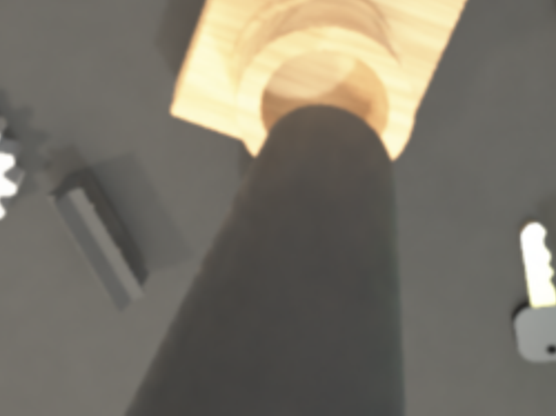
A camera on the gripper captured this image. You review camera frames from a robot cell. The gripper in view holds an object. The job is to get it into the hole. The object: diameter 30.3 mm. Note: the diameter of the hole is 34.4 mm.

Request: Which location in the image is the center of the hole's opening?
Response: [324, 109]

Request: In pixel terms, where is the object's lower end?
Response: [325, 171]

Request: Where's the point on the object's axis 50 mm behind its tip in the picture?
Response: [299, 289]

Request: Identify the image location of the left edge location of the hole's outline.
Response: [260, 120]

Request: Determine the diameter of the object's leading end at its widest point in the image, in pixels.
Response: 143 px

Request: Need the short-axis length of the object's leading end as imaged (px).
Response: 128 px

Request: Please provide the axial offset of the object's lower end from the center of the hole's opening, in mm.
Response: 29 mm

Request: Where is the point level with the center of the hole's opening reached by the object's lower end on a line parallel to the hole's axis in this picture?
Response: [312, 105]

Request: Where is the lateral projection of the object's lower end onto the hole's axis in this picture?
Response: [338, 176]

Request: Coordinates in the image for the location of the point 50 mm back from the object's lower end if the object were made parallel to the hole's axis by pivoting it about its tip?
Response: [362, 364]

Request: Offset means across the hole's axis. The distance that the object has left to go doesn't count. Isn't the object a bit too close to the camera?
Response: Yes

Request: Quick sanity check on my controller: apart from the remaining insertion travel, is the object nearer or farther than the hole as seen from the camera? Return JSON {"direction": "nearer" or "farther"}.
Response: {"direction": "nearer"}

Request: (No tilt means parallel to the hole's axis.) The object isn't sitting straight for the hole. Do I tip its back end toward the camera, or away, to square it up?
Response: Away

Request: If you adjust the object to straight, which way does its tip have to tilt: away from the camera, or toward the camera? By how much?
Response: Toward the camera, 15 degrees

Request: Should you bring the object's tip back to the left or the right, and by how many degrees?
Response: The left, 8°

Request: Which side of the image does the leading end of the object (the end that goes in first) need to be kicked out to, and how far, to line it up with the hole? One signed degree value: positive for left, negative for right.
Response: 8°
